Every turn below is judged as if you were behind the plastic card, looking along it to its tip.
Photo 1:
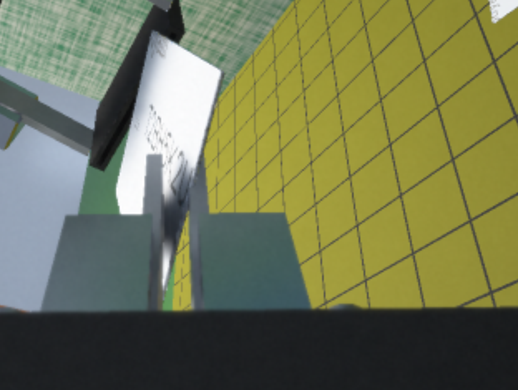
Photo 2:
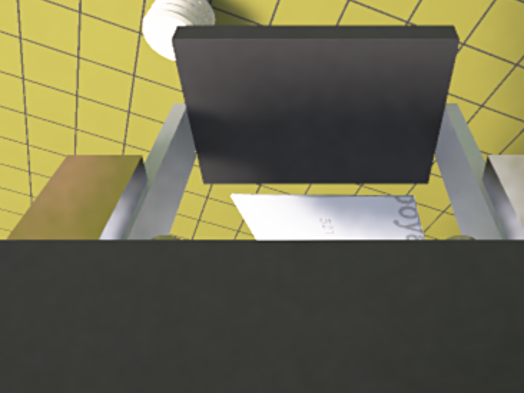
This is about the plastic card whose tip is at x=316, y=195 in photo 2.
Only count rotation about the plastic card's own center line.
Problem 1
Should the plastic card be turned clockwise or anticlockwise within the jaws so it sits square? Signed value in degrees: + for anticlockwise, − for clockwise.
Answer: 15
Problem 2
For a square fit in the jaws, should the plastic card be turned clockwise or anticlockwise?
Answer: anticlockwise
